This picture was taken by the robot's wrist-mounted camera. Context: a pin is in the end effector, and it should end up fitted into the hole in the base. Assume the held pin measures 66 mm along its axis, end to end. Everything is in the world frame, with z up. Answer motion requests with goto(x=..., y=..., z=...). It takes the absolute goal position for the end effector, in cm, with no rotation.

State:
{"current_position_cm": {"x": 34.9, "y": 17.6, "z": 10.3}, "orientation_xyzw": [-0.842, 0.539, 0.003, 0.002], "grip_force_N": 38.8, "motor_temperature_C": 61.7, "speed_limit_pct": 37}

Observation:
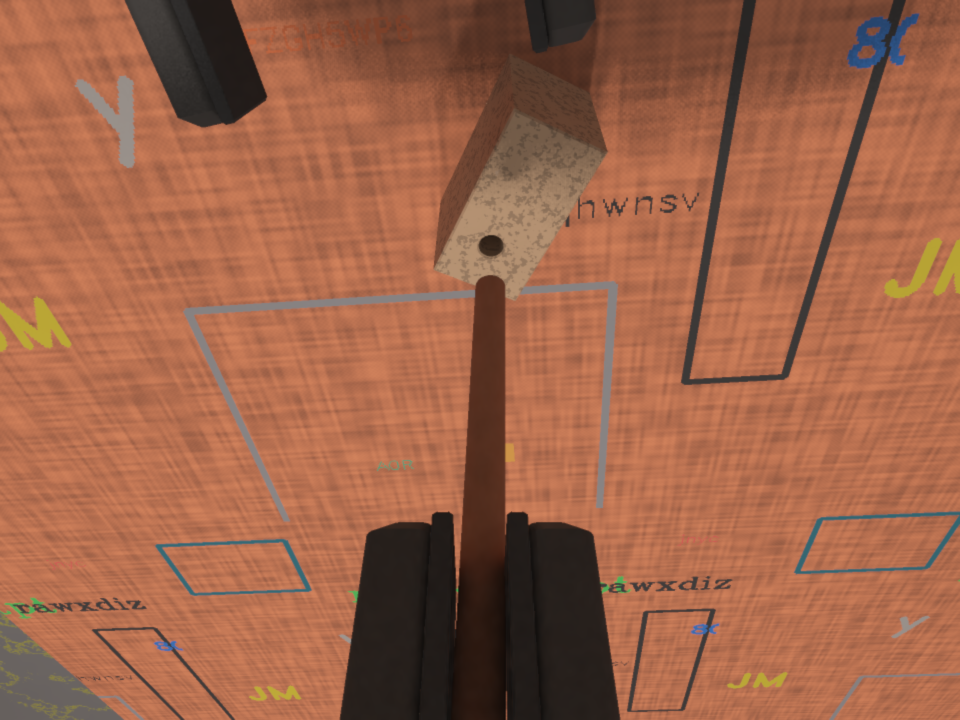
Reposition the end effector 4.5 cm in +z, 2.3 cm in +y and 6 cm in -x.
goto(x=28.9, y=19.9, z=14.8)
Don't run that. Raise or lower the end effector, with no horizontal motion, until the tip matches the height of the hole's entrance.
goto(x=34.9, y=17.6, z=7.4)
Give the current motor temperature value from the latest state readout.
61.7 C
